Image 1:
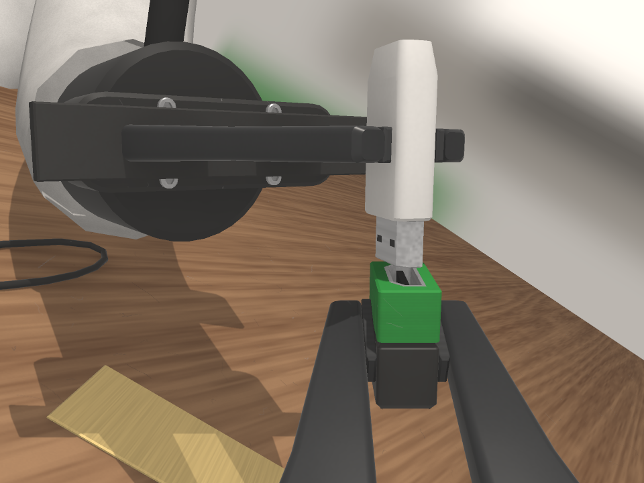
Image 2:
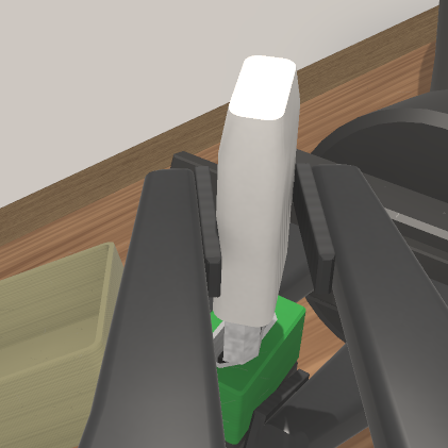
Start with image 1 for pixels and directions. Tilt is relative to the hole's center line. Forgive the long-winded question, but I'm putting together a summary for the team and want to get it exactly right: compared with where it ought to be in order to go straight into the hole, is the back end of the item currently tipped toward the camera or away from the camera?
Away

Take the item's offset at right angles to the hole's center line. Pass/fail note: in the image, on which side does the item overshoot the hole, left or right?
Left

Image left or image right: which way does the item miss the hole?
Image left

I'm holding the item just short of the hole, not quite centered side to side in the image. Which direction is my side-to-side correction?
Rightward.

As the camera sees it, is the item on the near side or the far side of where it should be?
the far side

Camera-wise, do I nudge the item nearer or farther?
nearer

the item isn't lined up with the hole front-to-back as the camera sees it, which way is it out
back, away from the camera
